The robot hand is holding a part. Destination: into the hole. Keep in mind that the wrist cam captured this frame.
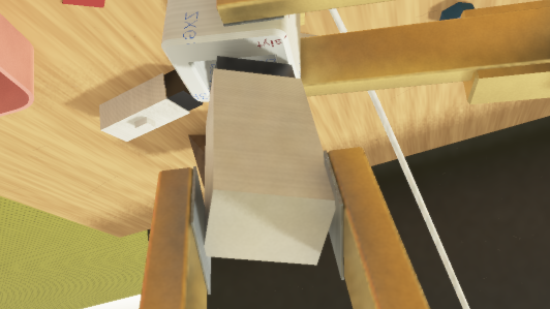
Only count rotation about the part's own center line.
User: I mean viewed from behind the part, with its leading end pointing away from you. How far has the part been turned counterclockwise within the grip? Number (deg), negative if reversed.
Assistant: -16
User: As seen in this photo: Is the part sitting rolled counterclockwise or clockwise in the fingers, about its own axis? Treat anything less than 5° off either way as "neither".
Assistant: Clockwise
